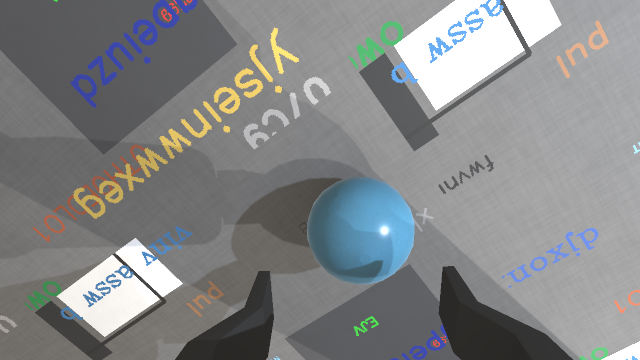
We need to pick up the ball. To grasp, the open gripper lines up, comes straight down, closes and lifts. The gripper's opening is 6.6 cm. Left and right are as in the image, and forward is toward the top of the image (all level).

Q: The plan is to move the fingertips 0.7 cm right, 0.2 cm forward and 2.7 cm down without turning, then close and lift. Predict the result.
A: It slips out of the fingers as they lift.
